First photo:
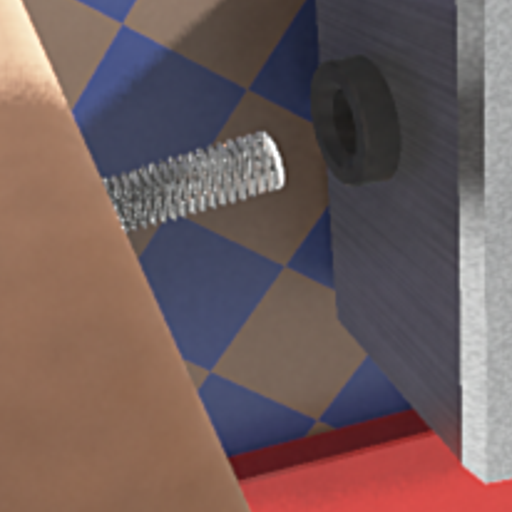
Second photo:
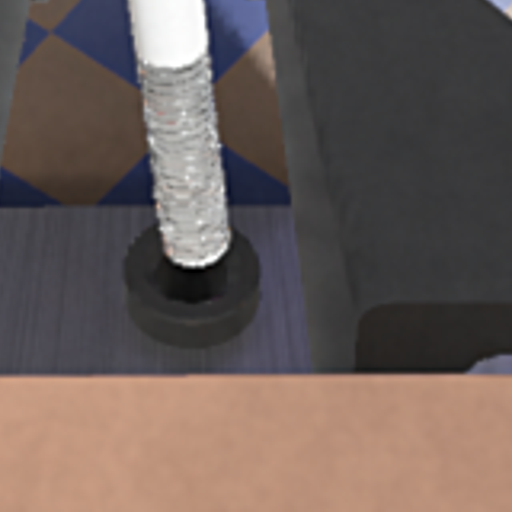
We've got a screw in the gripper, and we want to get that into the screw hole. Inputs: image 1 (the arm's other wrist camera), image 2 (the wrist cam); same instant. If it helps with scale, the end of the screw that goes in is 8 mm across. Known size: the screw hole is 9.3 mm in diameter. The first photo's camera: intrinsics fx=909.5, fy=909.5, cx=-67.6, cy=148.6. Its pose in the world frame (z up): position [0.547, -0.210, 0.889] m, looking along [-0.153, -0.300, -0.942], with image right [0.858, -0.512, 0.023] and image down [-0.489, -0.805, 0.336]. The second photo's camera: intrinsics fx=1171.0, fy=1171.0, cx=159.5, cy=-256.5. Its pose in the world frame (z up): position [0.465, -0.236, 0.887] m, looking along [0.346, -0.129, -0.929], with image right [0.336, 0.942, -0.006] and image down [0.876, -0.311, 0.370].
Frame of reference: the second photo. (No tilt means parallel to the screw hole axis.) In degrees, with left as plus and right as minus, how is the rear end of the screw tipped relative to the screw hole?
+5.5°
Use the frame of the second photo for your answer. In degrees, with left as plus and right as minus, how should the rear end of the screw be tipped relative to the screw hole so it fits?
-5.5°
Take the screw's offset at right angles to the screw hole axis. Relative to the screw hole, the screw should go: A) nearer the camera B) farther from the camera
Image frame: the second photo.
B
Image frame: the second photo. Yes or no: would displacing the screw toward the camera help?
No
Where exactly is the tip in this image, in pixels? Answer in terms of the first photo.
(270, 159)
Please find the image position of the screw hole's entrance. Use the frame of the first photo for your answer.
(335, 124)
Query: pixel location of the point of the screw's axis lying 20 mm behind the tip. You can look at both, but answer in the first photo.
(119, 204)
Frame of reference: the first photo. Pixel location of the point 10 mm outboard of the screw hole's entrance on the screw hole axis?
(262, 139)
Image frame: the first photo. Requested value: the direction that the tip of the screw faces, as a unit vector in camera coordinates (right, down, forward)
[0.95, -0.29, -0.07]
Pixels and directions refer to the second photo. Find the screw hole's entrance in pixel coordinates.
(191, 264)
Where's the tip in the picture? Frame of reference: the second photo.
(195, 240)
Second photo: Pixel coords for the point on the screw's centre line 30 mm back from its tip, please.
(169, 28)
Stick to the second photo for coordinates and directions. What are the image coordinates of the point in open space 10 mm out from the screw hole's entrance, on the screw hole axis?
(191, 203)
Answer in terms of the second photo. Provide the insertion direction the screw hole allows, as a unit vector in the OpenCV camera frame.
[0.01, 0.93, 0.37]
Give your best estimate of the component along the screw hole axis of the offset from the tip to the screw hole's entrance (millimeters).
11.7 mm
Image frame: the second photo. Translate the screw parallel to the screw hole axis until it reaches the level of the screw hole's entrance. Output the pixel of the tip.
(195, 315)
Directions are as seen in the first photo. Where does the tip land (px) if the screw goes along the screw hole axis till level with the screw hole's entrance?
(362, 140)
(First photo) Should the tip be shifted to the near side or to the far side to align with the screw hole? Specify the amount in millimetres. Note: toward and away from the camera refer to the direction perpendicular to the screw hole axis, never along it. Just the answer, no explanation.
Far side, 7.3 mm
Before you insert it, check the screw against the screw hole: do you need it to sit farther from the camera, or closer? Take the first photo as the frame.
Farther
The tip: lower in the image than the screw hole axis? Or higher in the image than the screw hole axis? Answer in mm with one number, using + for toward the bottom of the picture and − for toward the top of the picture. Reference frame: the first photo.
2.8
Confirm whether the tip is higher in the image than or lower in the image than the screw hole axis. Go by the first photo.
Lower
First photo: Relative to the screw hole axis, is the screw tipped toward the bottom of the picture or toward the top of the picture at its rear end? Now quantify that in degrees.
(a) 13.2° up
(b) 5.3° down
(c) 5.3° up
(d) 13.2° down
b
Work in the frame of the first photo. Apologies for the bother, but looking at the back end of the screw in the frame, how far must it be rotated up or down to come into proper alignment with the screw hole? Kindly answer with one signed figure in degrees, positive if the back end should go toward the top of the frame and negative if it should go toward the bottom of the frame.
+5.3°
